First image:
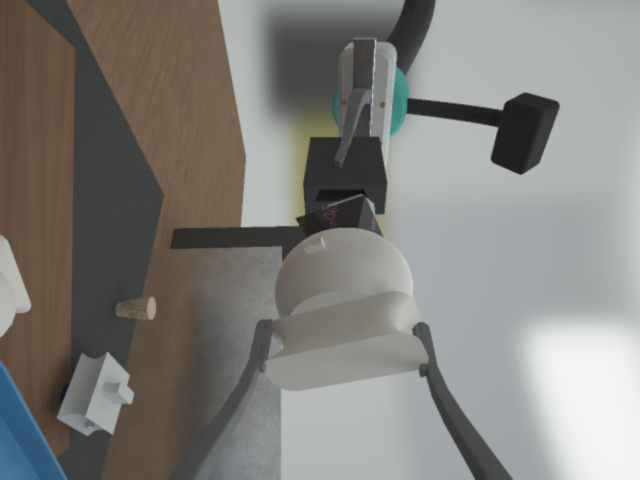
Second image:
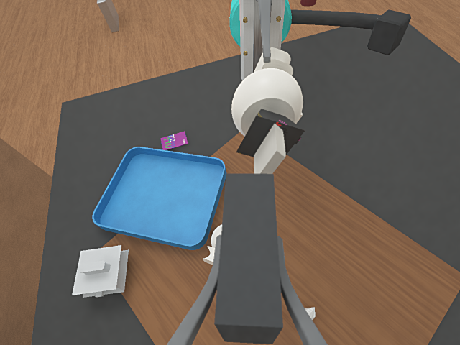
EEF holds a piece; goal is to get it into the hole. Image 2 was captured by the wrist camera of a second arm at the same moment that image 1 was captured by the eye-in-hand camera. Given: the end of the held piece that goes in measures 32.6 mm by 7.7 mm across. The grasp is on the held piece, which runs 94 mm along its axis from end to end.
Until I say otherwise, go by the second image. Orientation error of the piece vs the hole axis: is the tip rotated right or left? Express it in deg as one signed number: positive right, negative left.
1

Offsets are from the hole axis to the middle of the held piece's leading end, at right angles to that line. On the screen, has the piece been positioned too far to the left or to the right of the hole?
It has been positioned too far to the right.

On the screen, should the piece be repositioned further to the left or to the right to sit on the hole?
It should be repositioned further to the left.

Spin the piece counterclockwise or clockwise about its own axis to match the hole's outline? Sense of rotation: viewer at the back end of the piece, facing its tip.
Clockwise
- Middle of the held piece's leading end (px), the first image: (342, 206)
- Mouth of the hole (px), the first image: (341, 195)
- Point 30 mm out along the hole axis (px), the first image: (341, 225)
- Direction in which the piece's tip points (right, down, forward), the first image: [0.05, -0.65, 0.76]
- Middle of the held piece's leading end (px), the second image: (270, 167)
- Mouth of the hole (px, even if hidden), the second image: (255, 202)
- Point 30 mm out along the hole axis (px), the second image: (255, 161)
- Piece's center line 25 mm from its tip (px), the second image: (268, 139)
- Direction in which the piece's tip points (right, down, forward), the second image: [-0.04, 0.78, -0.62]
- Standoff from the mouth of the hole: 24.8 mm
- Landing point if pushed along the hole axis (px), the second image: (272, 201)
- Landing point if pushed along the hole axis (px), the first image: (342, 182)
